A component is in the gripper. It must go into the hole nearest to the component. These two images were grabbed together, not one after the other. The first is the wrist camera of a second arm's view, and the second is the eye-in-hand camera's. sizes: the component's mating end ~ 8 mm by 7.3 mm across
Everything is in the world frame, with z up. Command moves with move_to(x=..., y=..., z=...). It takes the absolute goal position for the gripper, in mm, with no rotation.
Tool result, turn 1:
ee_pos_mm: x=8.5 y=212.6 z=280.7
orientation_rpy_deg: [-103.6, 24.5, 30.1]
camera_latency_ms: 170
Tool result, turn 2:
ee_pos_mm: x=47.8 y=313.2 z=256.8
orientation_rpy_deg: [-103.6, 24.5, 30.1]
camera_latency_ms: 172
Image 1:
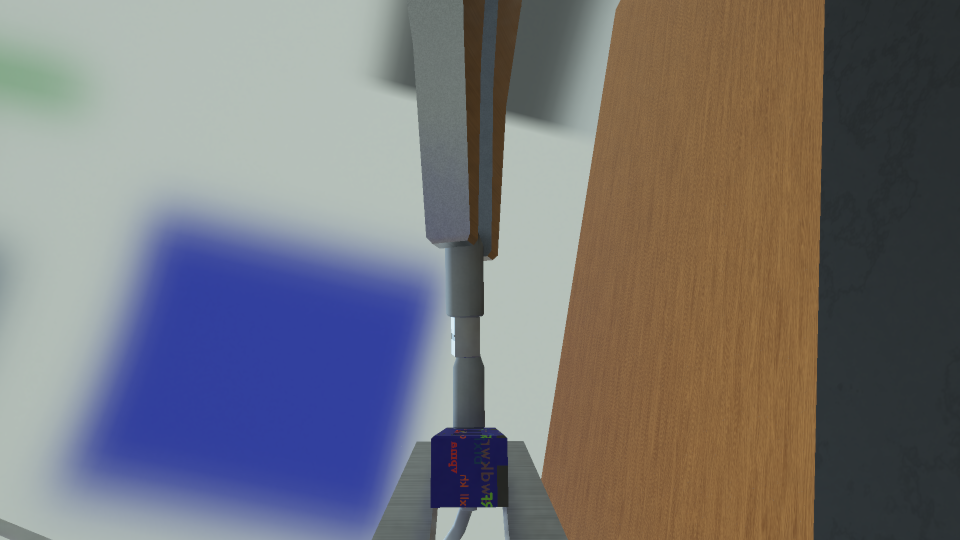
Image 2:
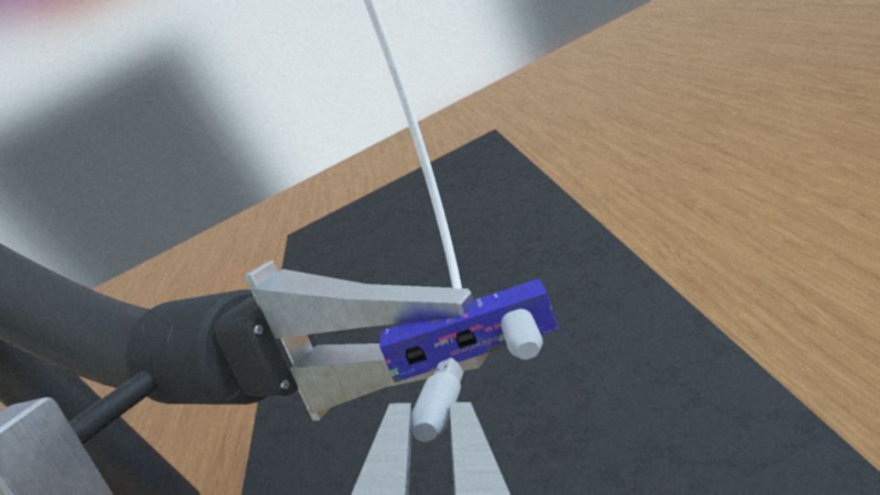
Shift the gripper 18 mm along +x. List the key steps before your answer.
Now at x=47.8 y=313.2 z=256.8
Move by x=18.0 y=0.0 z=0.0
x: 47.8 + 18.0 = 65.8
y: 313.2 + 0.0 = 313.2
z: 256.8 + 0.0 = 256.8
=> move_to(x=65.8, y=313.2, z=256.8)
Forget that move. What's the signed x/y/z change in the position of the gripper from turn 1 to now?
x=39.3 y=100.6 z=-23.9
